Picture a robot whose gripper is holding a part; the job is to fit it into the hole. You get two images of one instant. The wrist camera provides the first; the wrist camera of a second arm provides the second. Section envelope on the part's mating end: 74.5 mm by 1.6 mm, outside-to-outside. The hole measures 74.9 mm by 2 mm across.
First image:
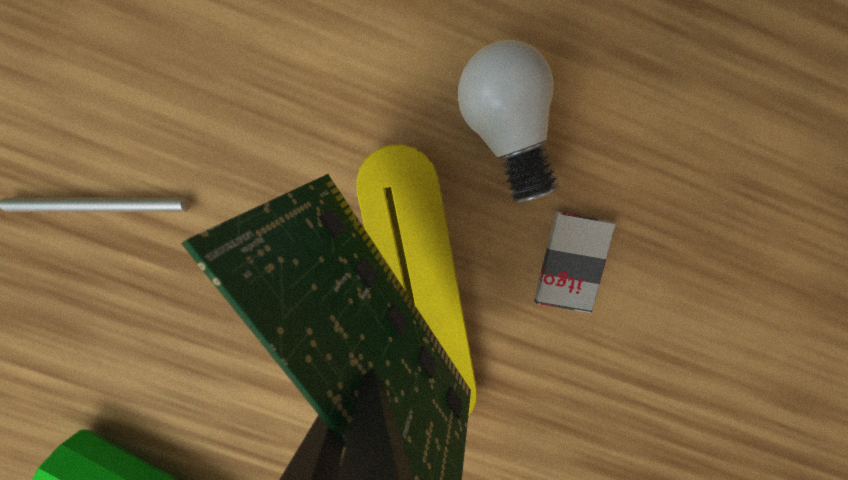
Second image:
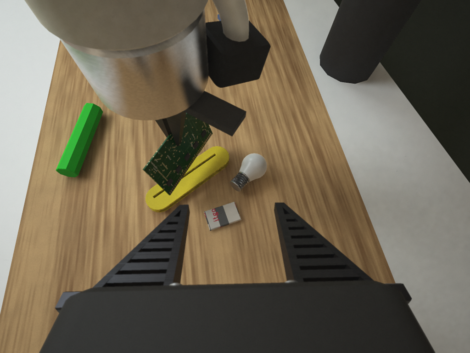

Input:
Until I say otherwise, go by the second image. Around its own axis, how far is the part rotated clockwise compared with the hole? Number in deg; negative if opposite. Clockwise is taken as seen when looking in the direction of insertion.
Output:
-20
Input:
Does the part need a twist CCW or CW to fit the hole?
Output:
It needs a 20° twist CW.
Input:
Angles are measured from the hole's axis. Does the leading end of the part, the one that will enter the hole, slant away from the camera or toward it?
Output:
toward
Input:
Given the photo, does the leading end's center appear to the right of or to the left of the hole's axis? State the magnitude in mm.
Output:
right, 8.1 mm
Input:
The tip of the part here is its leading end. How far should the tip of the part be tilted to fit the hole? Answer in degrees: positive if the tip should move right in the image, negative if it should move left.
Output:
-14°
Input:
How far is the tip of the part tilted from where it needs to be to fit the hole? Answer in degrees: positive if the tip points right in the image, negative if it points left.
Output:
+14°
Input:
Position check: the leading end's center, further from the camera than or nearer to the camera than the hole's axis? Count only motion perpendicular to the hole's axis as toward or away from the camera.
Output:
further
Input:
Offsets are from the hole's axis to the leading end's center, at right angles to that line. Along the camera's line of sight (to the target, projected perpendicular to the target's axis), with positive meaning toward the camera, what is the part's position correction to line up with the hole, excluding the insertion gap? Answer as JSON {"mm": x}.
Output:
{"mm": 3.7}
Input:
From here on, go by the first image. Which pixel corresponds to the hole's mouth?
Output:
[411, 303]
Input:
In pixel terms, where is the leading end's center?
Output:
[403, 291]
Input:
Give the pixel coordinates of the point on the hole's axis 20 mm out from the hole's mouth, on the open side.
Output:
[408, 330]
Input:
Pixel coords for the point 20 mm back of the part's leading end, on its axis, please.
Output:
[381, 334]
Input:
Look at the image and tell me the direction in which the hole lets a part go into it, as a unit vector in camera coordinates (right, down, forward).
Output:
[0.00, -0.18, 0.98]
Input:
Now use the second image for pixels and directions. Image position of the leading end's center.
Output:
[191, 162]
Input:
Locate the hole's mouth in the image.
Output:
[186, 174]
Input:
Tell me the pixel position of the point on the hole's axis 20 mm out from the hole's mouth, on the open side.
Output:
[183, 165]
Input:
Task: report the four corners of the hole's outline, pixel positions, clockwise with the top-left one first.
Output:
[154, 195], [214, 154], [215, 155], [155, 197]
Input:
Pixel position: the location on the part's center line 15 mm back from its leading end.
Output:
[186, 154]
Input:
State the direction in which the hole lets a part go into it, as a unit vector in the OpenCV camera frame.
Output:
[-0.05, 0.44, 0.90]
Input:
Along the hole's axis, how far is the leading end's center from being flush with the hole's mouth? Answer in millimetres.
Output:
14.2 mm
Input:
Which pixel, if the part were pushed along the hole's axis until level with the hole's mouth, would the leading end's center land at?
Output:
[193, 169]
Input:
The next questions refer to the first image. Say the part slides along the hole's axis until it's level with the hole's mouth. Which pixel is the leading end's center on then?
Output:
[406, 277]
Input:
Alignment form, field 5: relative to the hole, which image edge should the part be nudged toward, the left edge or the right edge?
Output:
Right edge
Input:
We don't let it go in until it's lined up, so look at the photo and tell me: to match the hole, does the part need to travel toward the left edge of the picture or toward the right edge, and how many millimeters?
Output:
Toward the right edge, 3.0 mm
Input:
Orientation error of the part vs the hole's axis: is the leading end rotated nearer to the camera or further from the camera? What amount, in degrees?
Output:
nearer, 13°
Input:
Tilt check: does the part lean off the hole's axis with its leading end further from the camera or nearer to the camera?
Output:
nearer
